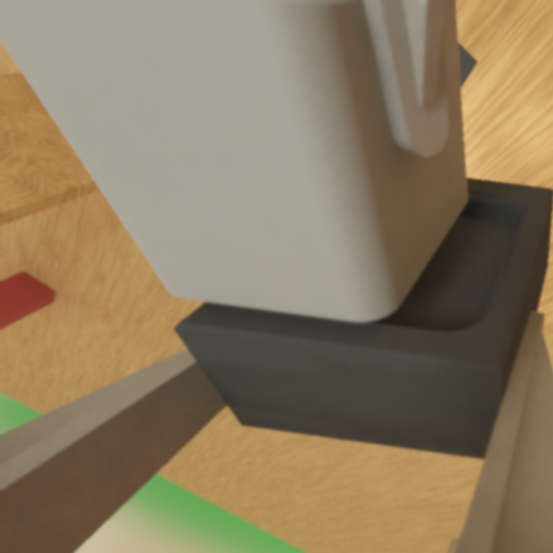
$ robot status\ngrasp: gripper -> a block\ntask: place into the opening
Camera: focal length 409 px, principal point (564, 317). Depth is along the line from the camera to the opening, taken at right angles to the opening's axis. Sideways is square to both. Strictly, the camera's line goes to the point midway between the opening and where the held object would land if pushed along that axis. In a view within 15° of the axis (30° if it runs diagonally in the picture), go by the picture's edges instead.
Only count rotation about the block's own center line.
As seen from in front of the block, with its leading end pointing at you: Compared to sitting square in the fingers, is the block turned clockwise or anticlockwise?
Clockwise

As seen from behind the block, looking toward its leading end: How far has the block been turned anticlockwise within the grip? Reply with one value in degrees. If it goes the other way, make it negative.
22

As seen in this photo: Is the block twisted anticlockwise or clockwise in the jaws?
Anticlockwise

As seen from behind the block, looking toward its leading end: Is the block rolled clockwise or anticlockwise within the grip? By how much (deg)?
Anticlockwise, 22°
